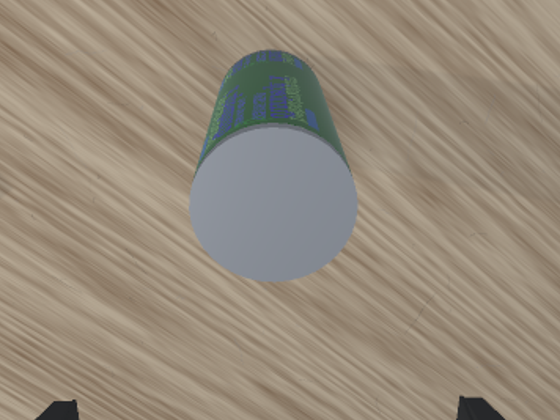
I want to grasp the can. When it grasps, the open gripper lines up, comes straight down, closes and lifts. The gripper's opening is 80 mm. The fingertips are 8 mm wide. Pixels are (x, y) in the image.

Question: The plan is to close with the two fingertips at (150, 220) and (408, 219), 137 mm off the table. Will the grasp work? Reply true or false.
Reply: false
